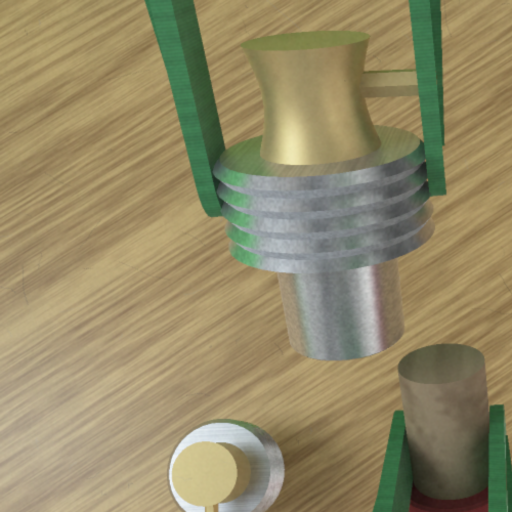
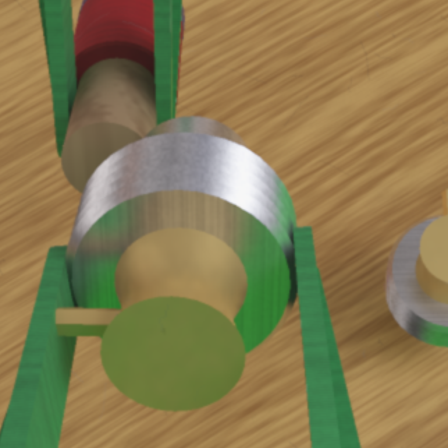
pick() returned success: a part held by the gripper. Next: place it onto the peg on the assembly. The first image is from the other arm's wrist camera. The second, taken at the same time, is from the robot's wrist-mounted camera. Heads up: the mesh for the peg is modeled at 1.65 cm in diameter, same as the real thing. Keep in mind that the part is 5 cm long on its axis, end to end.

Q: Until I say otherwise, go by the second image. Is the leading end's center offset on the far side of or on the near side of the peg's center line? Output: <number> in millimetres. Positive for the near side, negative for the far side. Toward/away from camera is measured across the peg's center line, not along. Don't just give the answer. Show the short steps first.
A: The second image: leading end at (193, 169), peg at (107, 162)
The first image: leading end at (347, 334), peg at (441, 362)
Let g be the gap along the axis, d the offset away from the second image's camera, and s the offset to the right in the second image
s ≈ 15.1 mm
In the second image it looks -1.4 mm out along the axis: 0.52 g + 0.85 d - 0.06 s = -1.4
In the first image it looks 7.0 mm out along the axis: 0.89 g + 0.44 d + 0.11 s = 7.0
Solving: g = 9.0 mm, d = -6.1 mm
Final answer: 6.1
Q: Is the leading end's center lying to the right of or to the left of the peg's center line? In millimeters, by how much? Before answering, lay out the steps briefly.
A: Leading end at (193, 169), peg at (107, 162)
Gap along the axis ≈ 9.0 mm
Pushed straight on, it lands at (194, 142)
Its miss has a component of 84.8 px right
Scale that way ≈ 5.63 px/mm
Offset = 84.8 / 5.63 = 15.1 mm
Final answer: 15.1 mm right
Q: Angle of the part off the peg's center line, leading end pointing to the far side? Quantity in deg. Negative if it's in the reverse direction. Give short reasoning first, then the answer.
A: If it were straight, the part would be seen about 31° from end-on
It's seen about 30° from end-on
Its back end leans 31 - 30 = 1° to the near side, so its leading end points to the far side
Final answer: 1
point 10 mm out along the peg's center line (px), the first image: (435, 314)
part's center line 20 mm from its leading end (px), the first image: (332, 228)
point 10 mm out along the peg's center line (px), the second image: (101, 192)
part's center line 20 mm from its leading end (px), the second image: (186, 233)
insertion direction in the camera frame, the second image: [-0.01, -0.52, 0.86]
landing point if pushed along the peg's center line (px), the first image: (355, 378)
